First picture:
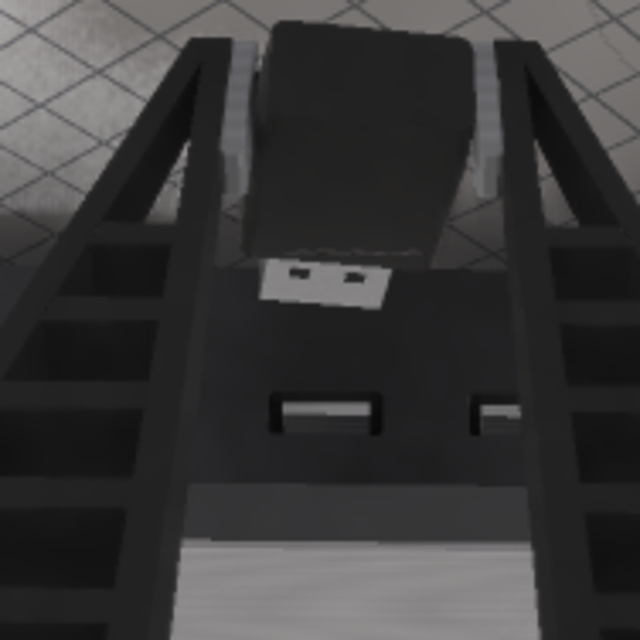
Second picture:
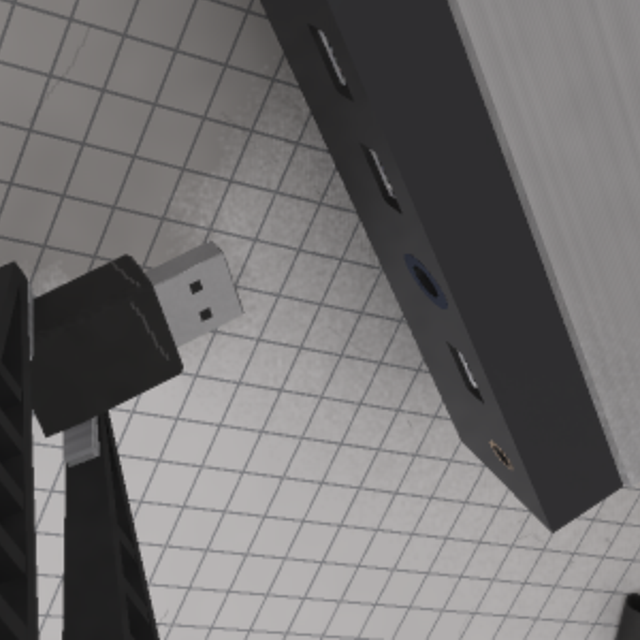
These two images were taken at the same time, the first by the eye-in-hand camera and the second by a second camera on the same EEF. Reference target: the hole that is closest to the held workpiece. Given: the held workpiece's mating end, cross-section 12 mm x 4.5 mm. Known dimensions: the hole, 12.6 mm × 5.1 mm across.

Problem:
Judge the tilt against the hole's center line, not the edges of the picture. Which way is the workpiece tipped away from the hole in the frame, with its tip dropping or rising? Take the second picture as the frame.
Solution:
dropping
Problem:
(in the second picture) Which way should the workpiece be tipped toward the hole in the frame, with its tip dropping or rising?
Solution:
rising
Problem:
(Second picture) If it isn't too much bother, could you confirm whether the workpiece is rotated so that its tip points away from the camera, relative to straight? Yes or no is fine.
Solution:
Yes
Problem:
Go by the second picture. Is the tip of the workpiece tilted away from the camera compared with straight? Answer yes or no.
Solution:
yes
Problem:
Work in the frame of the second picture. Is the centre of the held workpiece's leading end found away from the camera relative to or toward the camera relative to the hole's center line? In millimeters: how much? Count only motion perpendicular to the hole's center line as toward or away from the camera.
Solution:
0.0 mm
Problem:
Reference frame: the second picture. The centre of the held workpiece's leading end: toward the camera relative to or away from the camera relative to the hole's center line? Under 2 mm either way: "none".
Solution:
none
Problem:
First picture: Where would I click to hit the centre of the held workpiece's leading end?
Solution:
(320, 284)
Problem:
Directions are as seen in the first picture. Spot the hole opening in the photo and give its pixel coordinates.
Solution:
(325, 413)
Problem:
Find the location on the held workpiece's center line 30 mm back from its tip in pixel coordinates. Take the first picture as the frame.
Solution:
(364, 108)
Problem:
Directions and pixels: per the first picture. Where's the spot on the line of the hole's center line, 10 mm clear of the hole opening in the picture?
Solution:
(324, 369)
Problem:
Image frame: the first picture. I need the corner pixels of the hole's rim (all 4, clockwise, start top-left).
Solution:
(269, 391), (383, 392), (382, 435), (267, 434)
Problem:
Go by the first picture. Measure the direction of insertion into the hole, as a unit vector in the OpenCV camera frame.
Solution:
[0.01, 0.66, 0.75]
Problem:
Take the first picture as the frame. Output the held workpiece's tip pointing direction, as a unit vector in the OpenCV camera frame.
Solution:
[-0.14, 0.64, 0.75]
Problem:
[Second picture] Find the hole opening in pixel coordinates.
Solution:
(381, 178)
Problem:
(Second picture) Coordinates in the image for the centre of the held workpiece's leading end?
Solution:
(228, 276)
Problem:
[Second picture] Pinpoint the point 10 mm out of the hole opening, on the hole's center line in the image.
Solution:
(326, 214)
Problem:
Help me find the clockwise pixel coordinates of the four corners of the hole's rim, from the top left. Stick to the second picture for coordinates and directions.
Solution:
(358, 140), (376, 153), (403, 216), (385, 202)
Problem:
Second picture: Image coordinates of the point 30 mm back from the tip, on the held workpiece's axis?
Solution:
(48, 365)
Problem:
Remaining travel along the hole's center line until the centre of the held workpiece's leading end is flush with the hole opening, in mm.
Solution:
27.6 mm
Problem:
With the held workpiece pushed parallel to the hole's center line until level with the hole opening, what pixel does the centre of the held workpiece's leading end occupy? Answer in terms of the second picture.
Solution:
(381, 178)
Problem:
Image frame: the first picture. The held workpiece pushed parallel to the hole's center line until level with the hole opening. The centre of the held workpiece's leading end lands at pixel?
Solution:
(325, 412)
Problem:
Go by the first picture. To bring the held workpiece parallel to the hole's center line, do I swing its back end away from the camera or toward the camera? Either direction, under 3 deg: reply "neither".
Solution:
neither
